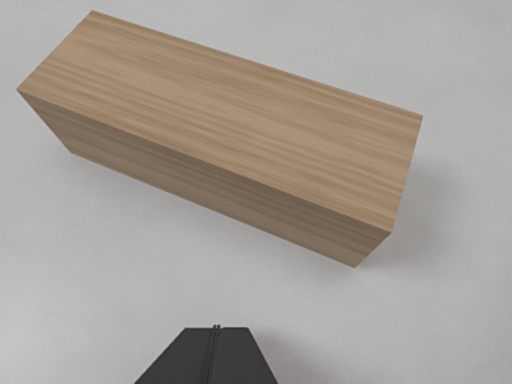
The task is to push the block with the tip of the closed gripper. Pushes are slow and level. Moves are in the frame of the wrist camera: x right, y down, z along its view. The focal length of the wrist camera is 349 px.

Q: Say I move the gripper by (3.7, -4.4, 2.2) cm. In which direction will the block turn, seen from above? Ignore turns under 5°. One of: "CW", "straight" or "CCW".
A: CCW

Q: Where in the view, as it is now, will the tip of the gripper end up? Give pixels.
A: (332, 180)

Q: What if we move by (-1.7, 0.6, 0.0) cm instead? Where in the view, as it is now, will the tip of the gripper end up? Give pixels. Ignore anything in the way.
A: (154, 359)

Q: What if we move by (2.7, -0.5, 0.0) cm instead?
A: (316, 322)

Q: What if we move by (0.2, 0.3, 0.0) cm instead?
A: (223, 349)
